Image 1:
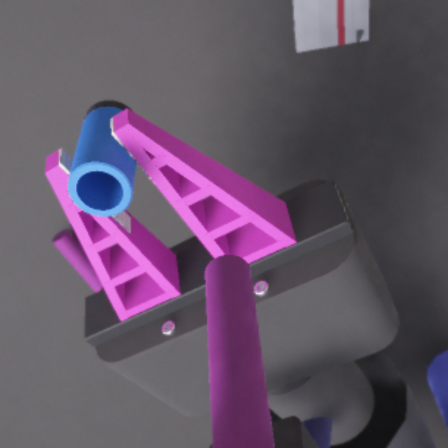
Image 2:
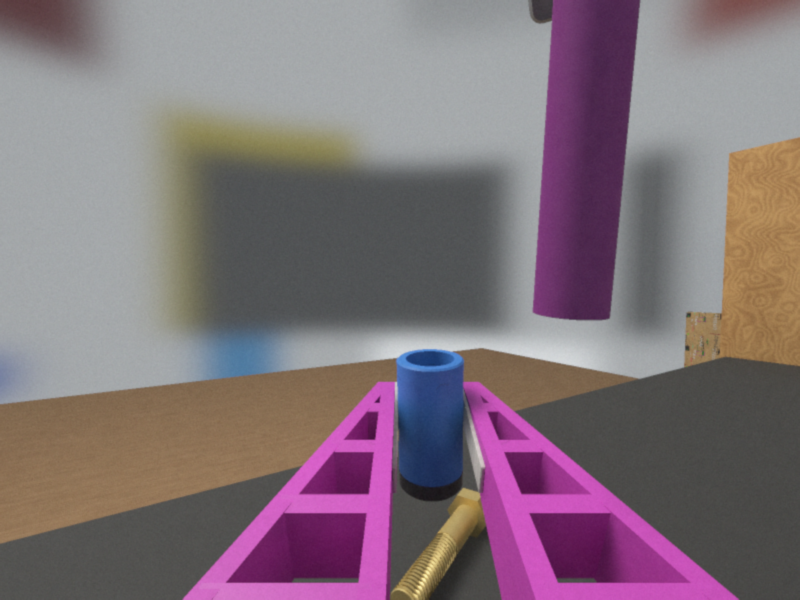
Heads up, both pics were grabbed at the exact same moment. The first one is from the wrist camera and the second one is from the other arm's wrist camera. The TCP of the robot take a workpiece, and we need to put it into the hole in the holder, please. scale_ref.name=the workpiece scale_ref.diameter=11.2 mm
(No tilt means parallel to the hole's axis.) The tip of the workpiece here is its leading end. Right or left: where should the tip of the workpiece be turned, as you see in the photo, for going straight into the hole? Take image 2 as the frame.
right
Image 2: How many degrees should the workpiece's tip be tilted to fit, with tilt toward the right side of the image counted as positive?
2°
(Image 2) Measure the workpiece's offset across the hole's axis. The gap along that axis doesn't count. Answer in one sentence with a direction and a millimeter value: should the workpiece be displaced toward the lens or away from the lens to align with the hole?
It should be displaced 21.9 mm away from the lens.
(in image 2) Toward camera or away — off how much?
21.9 mm toward the camera.
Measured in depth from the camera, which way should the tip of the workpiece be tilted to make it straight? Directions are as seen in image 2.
Away from the camera
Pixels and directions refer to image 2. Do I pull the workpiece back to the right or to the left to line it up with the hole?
left
